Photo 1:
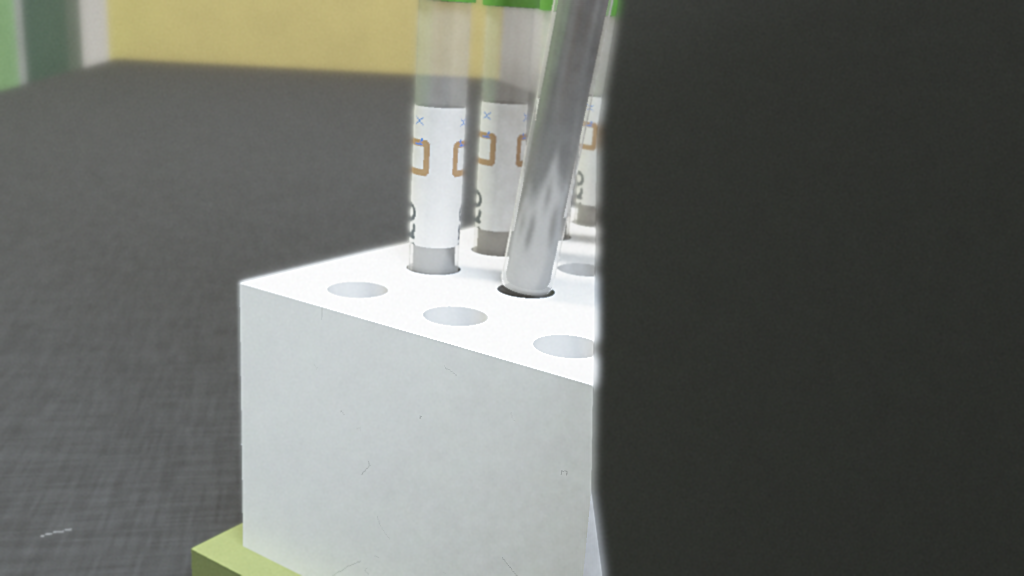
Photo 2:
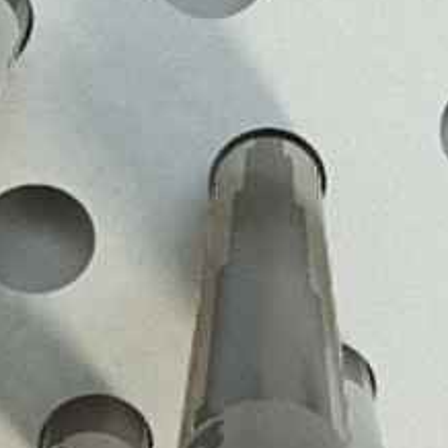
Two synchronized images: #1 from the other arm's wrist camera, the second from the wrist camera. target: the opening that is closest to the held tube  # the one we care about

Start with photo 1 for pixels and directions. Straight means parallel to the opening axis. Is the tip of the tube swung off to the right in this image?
No.

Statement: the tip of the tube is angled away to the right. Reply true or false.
false

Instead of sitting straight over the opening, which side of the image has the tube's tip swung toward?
Left

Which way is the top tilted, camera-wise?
Toward the camera.

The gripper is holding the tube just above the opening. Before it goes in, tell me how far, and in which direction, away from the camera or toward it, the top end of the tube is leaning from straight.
3 degrees, toward the camera

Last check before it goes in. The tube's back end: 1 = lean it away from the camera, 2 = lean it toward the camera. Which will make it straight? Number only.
1
